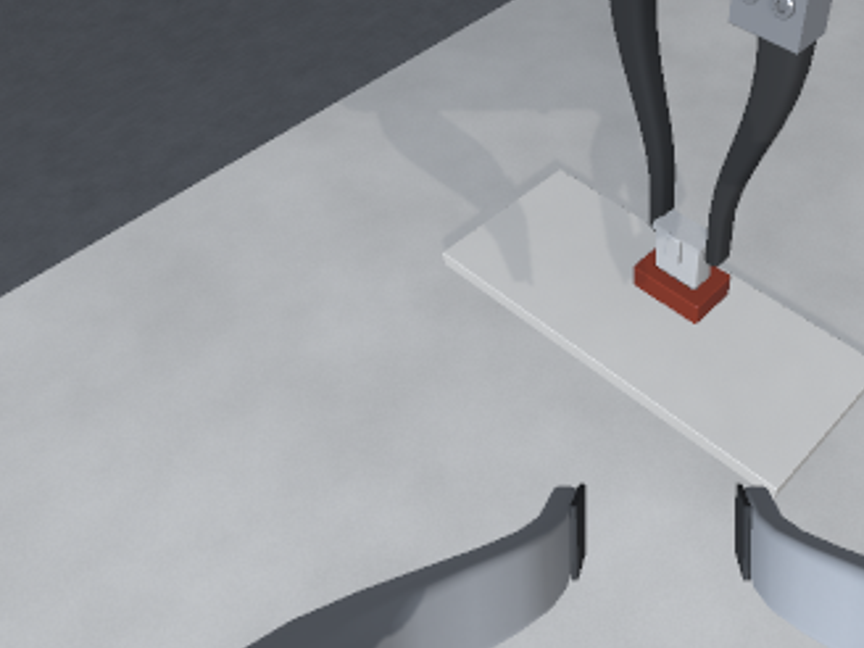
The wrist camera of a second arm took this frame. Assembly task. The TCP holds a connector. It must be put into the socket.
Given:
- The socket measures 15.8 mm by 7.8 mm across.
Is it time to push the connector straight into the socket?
Yes. It's lined up and straight, so guide it straight in.
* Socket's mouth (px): [682, 270]
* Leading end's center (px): [682, 270]
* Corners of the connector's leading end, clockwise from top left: [654, 264], [670, 251], [710, 276], [694, 290]
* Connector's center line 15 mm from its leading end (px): [684, 232]
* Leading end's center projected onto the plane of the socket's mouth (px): [682, 270]
